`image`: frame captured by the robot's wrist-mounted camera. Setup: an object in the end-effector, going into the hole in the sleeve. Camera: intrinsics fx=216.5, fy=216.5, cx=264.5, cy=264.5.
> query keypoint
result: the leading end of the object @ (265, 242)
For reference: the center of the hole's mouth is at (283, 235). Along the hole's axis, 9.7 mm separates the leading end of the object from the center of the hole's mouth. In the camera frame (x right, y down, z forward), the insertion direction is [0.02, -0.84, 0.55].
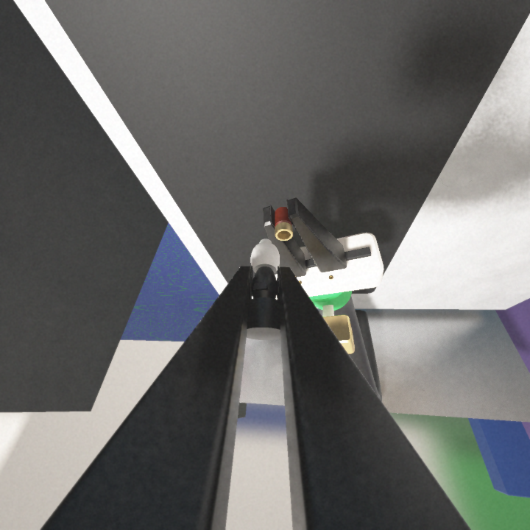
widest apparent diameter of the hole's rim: 13 px
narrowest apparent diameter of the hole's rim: 8 px
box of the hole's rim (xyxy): [277, 231, 290, 239]
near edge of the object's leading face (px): (265, 238)
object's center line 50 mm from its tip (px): (263, 315)
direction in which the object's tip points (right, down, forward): [0.02, -0.84, 0.55]
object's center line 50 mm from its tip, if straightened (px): (263, 315)
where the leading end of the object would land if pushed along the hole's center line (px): (265, 231)
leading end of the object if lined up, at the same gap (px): (284, 246)
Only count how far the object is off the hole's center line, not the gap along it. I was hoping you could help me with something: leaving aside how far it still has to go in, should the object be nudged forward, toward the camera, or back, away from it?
back
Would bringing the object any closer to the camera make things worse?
Yes
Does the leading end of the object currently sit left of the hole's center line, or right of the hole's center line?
left
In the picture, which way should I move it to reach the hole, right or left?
right
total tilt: 0 degrees
